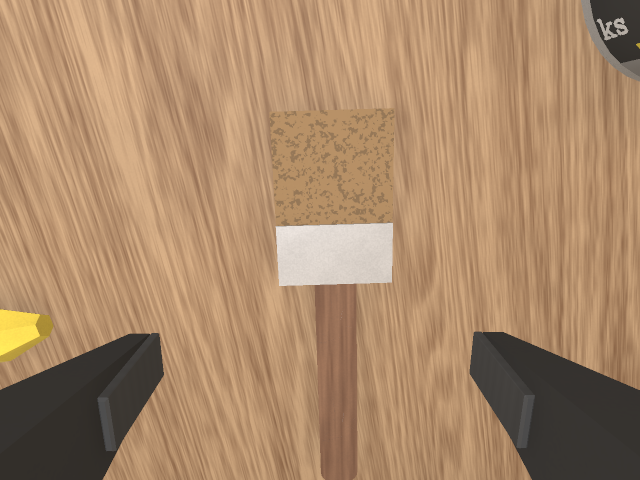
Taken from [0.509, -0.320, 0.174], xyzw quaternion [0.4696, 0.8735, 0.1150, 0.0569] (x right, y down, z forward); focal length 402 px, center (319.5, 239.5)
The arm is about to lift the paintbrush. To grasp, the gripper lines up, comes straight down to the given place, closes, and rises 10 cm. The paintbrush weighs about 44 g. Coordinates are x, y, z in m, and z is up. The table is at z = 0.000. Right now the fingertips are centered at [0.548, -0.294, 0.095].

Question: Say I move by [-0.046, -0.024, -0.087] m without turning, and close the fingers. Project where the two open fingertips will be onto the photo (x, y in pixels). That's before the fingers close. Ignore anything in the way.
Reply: [245, 122] and [416, 122]

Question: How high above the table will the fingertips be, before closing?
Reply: 0.008 m

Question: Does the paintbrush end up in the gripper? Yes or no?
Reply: Yes
